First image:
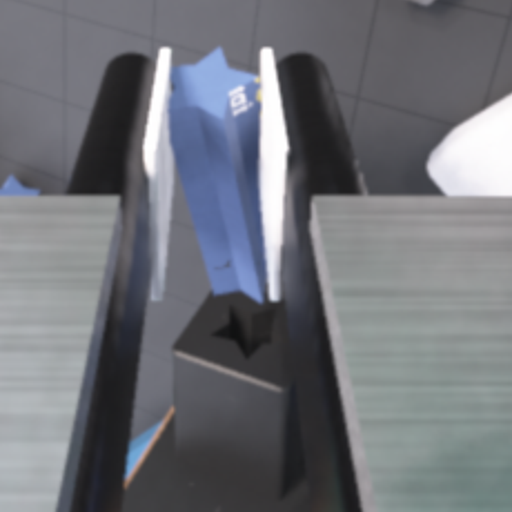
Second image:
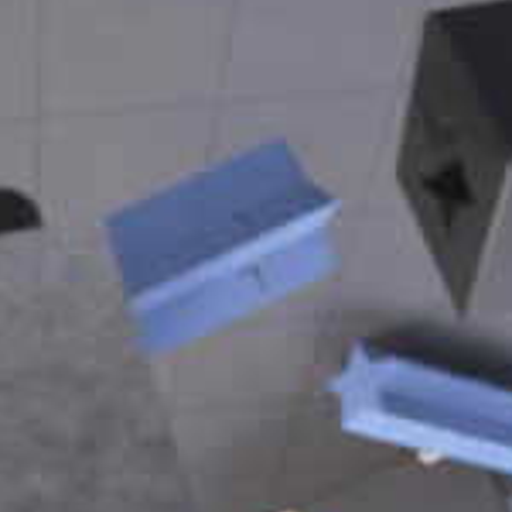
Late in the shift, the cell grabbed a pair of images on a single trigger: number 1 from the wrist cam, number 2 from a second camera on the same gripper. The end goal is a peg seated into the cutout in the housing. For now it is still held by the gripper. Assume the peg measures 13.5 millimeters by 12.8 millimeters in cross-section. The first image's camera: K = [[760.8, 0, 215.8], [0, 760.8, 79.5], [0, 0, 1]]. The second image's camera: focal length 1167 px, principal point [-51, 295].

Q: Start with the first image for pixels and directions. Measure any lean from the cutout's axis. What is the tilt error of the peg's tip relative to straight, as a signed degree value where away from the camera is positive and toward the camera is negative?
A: +19.5°
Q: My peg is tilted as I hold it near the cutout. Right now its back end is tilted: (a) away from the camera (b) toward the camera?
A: b
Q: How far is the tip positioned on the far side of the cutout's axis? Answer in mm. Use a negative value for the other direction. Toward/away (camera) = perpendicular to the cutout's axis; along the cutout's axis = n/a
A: -1
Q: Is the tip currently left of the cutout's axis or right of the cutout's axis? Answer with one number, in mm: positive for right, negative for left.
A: -1
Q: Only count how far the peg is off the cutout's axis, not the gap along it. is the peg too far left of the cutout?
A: yes
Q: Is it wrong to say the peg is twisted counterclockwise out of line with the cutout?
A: No
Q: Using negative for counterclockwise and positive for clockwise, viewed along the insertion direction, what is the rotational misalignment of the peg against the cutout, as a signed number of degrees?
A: -24.9°
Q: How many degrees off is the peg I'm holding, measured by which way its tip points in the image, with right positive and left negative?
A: 7.6°
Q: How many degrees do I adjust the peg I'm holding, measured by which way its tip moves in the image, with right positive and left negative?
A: -7.6°
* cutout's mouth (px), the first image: [250, 329]
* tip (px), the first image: [246, 269]
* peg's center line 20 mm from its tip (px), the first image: [231, 199]
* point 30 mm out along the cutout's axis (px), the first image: [253, 187]
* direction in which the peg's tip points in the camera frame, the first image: [0.15, 0.71, 0.69]
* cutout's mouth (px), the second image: [444, 169]
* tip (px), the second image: [298, 202]
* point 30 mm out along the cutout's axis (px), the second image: [127, 218]
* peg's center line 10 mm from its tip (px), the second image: [208, 245]
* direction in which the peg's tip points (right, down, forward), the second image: [0.90, -0.41, 0.16]
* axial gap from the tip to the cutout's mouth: 14 mm
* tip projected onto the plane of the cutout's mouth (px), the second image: [446, 179]
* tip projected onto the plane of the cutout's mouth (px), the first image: [245, 331]
